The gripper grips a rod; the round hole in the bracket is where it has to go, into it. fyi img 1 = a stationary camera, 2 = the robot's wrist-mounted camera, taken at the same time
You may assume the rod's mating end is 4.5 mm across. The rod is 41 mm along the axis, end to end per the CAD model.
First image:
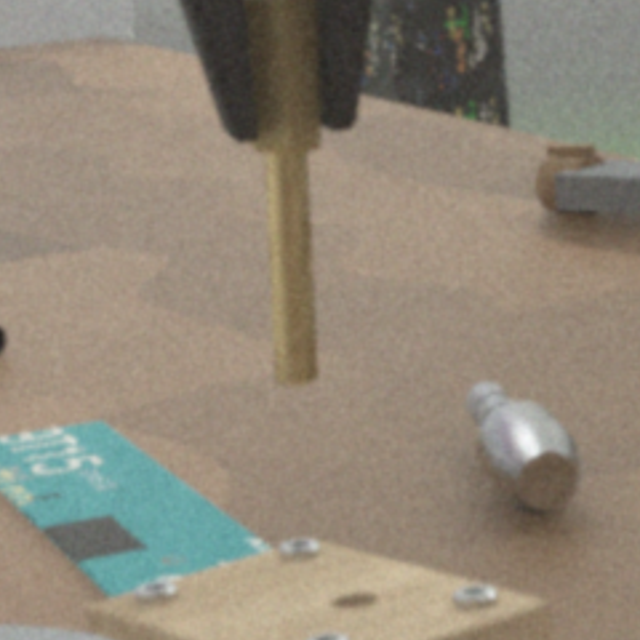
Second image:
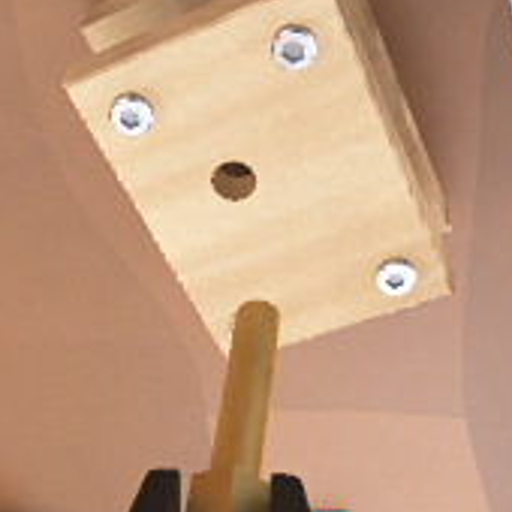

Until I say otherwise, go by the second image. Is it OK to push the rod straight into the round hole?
Not yet. Tilt the rod's rear end 2.4° right, pivoting on its tip. Shift the rod 4.1 mm left and 0.9 mm to the far side. Then slide it straight in.
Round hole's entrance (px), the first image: (354, 600)
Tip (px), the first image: (296, 382)
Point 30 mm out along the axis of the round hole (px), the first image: (330, 321)
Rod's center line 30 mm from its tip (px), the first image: (283, 95)
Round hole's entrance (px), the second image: (234, 181)
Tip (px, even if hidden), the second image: (258, 314)
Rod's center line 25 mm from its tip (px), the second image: (230, 496)
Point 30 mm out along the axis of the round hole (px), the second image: (212, 355)
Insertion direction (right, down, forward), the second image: [0.08, -0.75, 0.66]
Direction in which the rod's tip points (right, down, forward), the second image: [0.12, -0.75, 0.65]
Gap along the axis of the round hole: 24.2 mm
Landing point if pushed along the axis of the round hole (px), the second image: (270, 178)
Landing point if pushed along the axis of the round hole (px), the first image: (317, 608)

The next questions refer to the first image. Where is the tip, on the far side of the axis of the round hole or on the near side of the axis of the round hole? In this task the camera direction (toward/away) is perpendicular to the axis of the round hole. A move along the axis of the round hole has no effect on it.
Near side

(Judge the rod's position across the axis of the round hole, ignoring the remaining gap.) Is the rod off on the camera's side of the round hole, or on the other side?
the camera's side

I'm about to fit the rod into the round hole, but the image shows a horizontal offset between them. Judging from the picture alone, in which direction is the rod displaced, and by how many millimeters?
Left, 4.0 mm.

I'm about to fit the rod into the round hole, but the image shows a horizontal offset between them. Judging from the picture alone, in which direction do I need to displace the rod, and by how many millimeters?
Right, 4.0 mm.
